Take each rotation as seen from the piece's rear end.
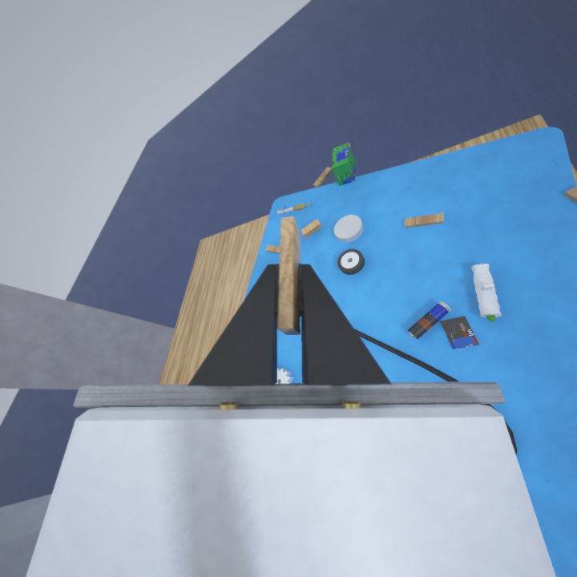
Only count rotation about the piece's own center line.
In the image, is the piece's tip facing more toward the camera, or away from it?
away
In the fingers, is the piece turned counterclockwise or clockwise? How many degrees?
counterclockwise, 14°
